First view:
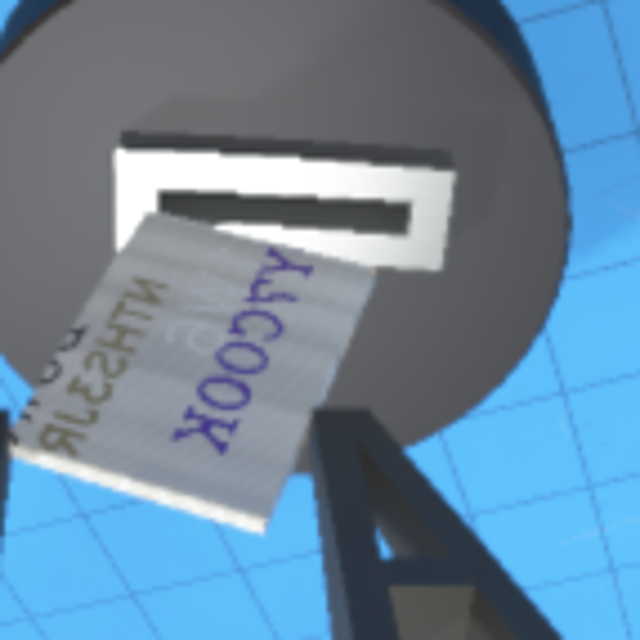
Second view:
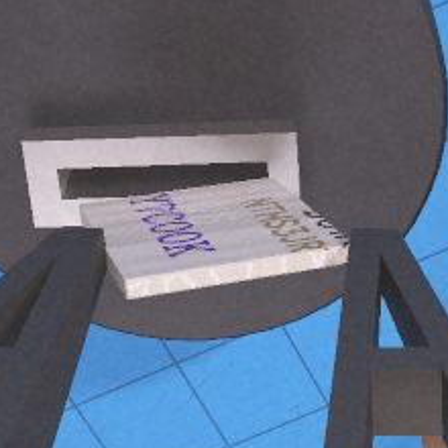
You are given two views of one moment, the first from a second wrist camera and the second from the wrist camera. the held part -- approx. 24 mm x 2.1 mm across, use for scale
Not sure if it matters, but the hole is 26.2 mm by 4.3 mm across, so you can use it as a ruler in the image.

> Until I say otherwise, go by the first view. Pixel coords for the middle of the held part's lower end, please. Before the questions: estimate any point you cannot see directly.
(258, 243)
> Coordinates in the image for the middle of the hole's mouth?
(283, 211)
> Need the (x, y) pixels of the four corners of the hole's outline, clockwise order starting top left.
(154, 186), (413, 201), (408, 237), (155, 221)
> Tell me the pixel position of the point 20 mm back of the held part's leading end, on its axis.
(183, 387)
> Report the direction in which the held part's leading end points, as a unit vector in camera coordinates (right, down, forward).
[0.38, -0.74, 0.55]
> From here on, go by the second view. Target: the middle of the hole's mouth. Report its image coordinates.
(164, 180)
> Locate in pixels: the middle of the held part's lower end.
(178, 198)
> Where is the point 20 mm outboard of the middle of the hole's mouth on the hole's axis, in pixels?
(148, 254)
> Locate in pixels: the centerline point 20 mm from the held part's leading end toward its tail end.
(216, 240)
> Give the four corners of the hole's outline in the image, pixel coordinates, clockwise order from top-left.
(56, 168), (267, 161), (269, 192), (61, 199)
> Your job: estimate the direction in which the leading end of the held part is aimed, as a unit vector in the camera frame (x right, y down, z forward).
[-0.38, -0.28, 0.88]
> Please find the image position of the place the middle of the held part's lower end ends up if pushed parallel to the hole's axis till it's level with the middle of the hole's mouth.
(182, 177)
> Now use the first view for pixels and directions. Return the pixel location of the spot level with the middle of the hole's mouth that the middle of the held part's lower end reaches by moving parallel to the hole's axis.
(260, 211)
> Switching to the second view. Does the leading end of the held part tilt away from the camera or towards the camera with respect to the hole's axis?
Away
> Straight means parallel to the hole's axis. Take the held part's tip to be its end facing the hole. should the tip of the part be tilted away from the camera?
no
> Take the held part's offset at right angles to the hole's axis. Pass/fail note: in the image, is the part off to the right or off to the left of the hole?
Off to the right
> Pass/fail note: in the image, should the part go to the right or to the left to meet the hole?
To the left
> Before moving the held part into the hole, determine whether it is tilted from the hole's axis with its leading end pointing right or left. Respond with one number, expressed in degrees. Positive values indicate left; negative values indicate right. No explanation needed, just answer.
14
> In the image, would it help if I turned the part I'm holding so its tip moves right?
Yes
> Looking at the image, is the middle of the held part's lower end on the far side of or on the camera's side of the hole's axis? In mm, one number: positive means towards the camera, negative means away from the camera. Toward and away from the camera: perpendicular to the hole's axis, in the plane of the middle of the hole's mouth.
1
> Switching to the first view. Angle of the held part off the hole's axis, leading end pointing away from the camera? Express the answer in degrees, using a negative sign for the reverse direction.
-10
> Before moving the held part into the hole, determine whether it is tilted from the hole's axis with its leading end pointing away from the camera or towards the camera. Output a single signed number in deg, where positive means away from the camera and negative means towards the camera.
-10
